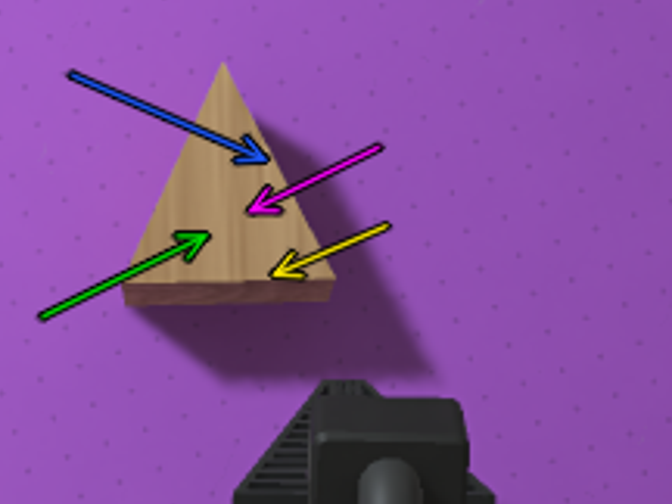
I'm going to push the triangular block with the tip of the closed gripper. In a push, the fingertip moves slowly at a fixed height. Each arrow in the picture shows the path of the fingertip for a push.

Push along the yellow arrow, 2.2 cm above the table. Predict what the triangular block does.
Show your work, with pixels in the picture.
The push goes from (386, 226) to (274, 274).
In the picture, it goes mostly left.
The center of mass is at (225, 220).
The push's line passes below the center of mass.
Pushing left, below the center of mass, turns it clockwise.
Answer: It slides, and turns clockwise by about 40° (seen from above).
